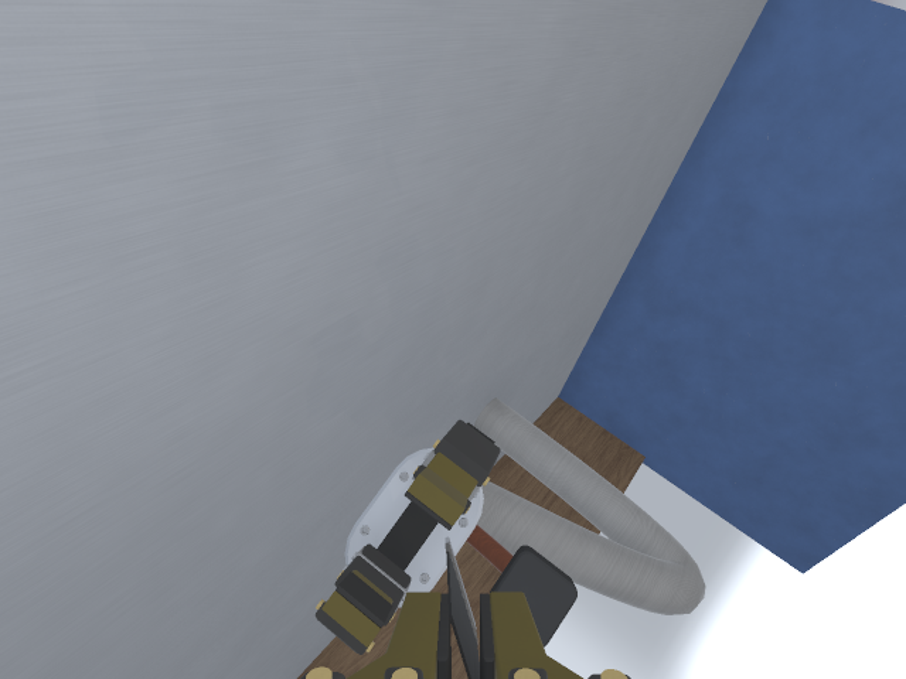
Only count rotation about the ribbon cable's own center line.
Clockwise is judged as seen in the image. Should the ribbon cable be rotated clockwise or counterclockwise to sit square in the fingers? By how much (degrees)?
17 degrees clockwise
